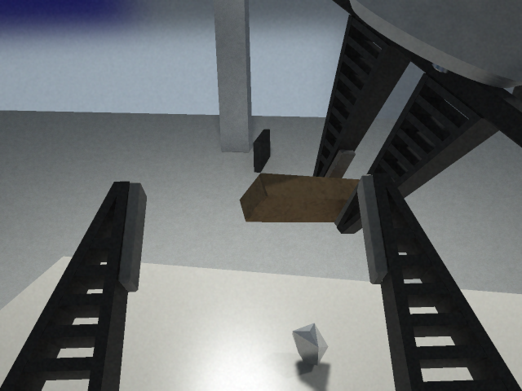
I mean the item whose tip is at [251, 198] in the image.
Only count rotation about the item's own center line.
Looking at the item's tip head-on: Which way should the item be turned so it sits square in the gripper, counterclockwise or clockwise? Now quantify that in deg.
16.9° counterclockwise
